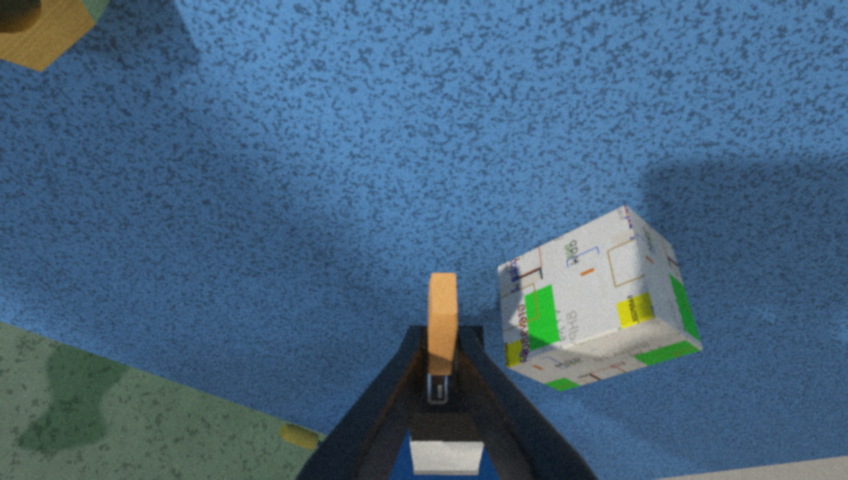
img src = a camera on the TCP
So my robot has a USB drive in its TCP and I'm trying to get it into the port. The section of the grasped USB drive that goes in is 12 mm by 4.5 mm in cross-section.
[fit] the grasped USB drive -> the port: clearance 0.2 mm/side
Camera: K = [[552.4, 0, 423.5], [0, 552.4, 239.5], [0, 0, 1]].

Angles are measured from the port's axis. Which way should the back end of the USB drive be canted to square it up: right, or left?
It should be canted left.
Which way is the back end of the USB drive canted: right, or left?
It's canted right.
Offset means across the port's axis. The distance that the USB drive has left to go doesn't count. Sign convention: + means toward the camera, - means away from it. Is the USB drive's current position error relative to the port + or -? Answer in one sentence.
The error is -.
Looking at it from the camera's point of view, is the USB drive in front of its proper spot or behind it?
behind
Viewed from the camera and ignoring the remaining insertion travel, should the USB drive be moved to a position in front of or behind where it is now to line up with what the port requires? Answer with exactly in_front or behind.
in_front
